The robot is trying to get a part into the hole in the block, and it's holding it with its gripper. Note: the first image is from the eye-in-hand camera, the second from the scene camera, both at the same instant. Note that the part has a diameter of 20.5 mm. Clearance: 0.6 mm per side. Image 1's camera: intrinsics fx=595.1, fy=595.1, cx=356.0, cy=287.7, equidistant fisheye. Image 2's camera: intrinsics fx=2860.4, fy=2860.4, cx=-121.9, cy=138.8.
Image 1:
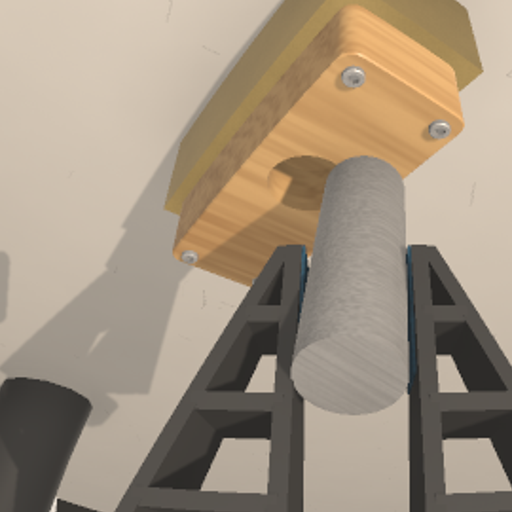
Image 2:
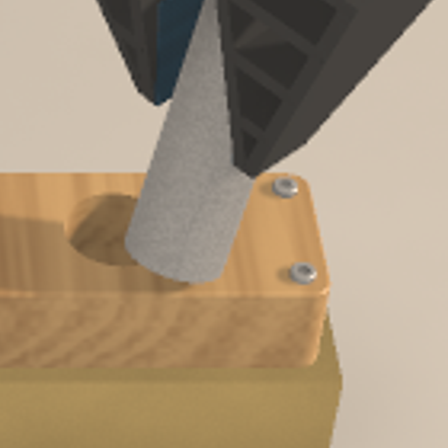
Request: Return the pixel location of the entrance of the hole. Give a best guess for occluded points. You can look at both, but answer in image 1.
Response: (307, 184)

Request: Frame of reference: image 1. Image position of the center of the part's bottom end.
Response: (364, 191)

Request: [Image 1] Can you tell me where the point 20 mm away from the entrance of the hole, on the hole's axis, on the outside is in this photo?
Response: (303, 245)

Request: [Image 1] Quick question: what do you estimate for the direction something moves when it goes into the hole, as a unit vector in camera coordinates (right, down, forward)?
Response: [0.00, -0.85, 0.53]

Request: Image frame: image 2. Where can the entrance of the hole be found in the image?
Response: (117, 229)

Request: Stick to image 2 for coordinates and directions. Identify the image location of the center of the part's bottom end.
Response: (173, 255)

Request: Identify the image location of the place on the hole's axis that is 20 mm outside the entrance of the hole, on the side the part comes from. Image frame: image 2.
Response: (126, 155)

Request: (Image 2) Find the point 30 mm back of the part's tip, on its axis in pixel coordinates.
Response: (218, 124)

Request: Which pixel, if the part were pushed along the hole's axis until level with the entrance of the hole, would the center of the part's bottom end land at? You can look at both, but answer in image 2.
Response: (172, 267)

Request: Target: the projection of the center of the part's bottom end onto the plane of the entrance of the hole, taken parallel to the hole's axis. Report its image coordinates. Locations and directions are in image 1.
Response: (364, 181)

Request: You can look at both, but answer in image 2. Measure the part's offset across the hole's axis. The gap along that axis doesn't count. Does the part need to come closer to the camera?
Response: No.

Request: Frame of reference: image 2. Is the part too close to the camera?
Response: Yes.

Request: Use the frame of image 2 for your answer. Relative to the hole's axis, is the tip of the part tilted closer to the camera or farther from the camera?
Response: Closer

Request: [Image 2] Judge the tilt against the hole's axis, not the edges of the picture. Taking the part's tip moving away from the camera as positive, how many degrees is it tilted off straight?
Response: -16.0°
